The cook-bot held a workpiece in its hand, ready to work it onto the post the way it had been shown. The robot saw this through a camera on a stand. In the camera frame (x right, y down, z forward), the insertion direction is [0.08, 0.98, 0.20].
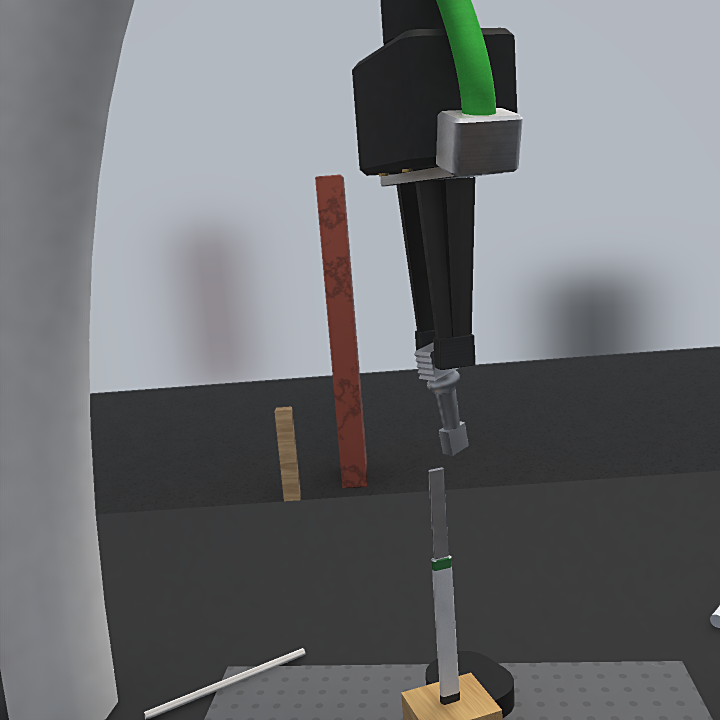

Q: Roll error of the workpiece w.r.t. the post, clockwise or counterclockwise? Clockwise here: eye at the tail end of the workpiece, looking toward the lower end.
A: Counterclockwise

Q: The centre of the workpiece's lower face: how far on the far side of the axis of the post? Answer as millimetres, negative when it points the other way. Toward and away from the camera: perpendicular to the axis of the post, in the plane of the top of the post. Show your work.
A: Lower end at (456,450), post at (435,469)
Gap along the axis ≈ 9.4 mm
Pushed straight on, it lands at (456,466)
Its miss has a component of 1.5 px farther from the camera
Scale that way ≈ 0.63 px/mm
Offset = 1.5 / 0.63 = 2.4 mm
Answer: 2.4

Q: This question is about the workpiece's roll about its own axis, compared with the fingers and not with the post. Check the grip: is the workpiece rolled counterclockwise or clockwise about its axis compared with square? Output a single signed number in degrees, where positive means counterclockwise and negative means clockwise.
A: 25

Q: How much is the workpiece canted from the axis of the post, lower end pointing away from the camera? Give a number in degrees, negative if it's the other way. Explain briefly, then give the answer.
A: If it were straight, the workpiece would be seen about 71° from end-on
It's seen about 66° from end-on
Its tail end leans 71 - 66 = 5° closer to the camera, so its lower end points farther from the camera
Answer: 5

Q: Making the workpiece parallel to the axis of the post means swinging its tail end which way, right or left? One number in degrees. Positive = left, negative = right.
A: -6

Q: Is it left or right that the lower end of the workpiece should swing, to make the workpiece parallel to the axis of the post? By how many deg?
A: 6° left
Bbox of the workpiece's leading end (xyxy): [442, 443, 469, 456]
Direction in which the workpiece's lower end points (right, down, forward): [0.20, 0.94, 0.28]
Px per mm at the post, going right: 1.8
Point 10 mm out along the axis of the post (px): (434,451)
